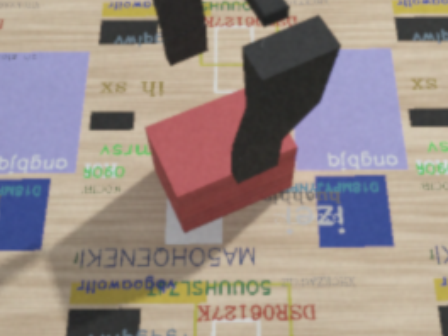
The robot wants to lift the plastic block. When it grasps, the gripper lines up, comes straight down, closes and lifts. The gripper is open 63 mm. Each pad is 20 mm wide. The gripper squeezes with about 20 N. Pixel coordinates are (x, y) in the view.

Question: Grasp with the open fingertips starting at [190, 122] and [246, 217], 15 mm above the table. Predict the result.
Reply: It's held firmly, and lifts cleanly.
